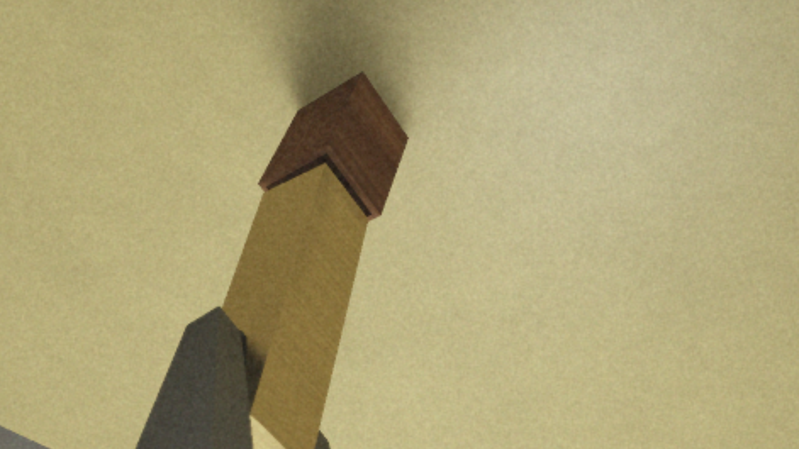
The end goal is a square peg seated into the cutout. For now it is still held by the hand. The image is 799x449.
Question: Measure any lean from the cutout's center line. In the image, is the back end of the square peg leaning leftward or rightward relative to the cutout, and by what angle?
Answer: Rightward, 5.0°

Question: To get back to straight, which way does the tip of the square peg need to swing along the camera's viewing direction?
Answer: Away from the camera

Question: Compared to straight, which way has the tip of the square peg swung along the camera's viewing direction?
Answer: Toward the camera
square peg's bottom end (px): (315, 206)
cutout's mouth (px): (318, 200)
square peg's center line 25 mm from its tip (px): (293, 283)
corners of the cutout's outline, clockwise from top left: (265, 186), (326, 152), (372, 214), (311, 244)
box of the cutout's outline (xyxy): [265, 152, 372, 244]
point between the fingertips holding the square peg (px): (260, 381)
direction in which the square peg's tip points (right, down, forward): [0.21, -0.74, 0.64]
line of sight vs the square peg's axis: 40.0°
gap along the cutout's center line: 2.4 mm
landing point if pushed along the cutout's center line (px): (318, 200)
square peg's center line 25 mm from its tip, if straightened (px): (285, 274)
